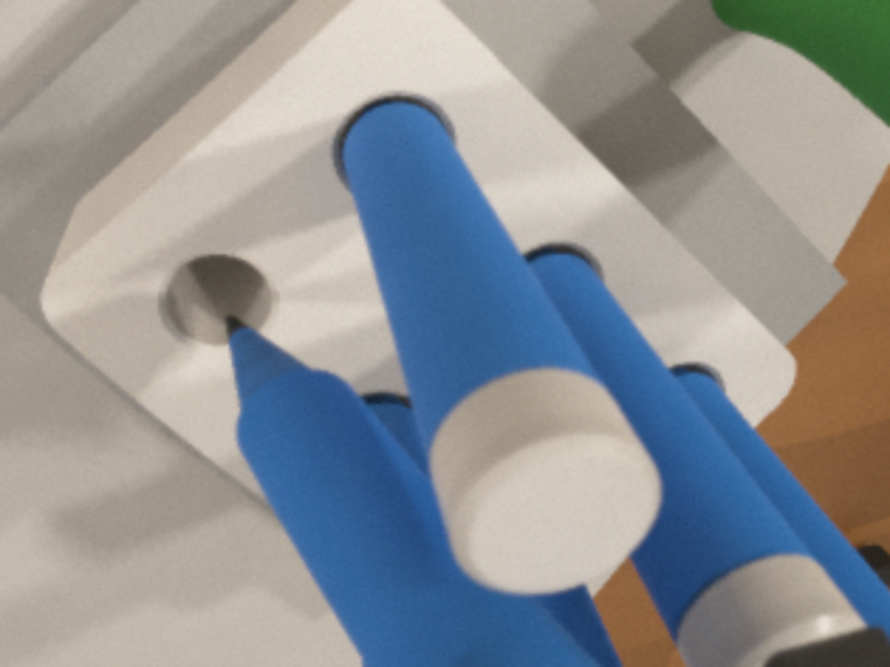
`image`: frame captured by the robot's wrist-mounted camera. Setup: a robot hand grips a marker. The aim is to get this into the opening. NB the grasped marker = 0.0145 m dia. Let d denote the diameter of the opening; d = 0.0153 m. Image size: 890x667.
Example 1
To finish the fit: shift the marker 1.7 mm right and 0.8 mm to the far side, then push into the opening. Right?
No. That move goes the wrong way. Tilt the marker's tail end 16° left and 3° to the far side, pivoting on its leading end. Move the marker 1.7 mm left and 0.8 mm to the far side. Then guide it straight in.

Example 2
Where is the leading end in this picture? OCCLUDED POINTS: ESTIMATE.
[230, 319]

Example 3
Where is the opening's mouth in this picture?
[218, 304]

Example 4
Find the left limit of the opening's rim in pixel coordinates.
[164, 301]
